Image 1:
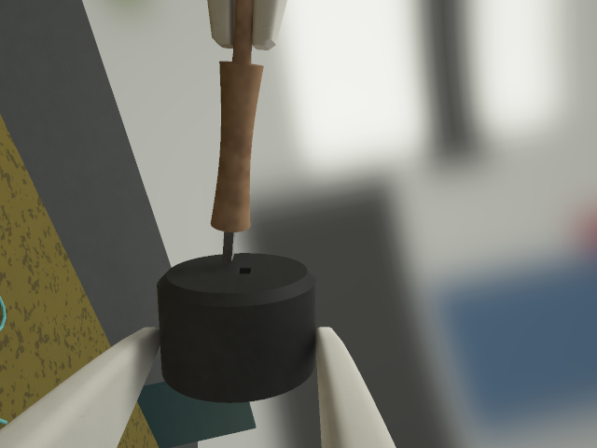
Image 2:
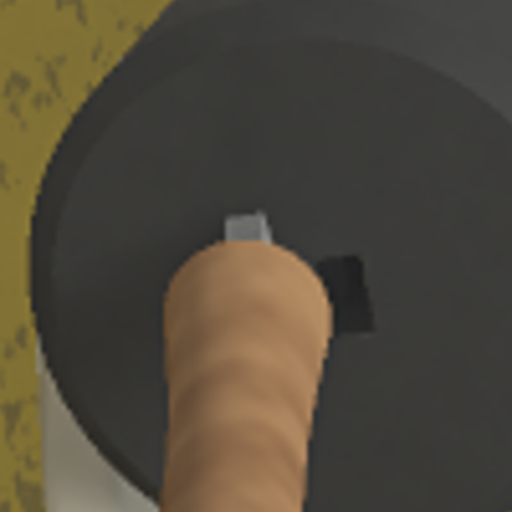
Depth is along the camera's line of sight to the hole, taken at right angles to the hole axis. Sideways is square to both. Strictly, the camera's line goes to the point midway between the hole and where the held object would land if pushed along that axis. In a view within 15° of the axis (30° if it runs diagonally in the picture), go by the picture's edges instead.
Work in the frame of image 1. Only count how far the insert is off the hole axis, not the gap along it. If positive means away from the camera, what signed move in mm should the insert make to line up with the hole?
-5 mm
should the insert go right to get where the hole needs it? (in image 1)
yes
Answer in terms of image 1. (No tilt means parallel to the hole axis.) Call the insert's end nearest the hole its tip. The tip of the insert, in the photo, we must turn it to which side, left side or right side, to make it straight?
right
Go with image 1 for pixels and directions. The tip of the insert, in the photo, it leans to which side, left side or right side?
left
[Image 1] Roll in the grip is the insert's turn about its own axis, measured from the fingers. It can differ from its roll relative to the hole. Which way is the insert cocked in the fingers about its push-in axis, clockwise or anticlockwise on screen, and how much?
anticlockwise, 10°
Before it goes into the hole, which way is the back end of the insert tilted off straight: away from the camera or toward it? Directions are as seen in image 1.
The back end is tilted 10° toward the camera.
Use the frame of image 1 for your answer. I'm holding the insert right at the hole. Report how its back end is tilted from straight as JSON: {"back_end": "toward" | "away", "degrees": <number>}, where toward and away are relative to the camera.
{"back_end": "toward", "degrees": 10}
